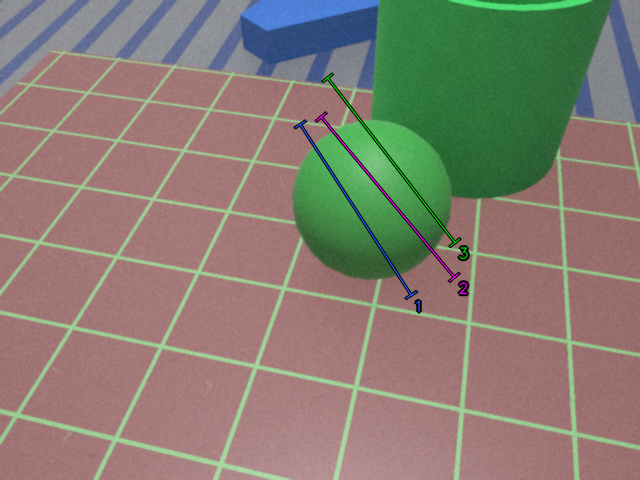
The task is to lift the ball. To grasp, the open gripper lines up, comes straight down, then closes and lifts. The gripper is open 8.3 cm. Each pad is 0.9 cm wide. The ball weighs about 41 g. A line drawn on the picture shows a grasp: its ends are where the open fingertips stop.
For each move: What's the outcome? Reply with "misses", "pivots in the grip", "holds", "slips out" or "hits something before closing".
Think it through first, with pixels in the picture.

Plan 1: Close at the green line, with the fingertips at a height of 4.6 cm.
Open fingertips: [327, 77] and [454, 242]
Way in: clear.
The fingers overlap it by 0.4 cm from their tips.
They meet a corner or a slope.
That's too steep for friction to hold.
Answer: slips out
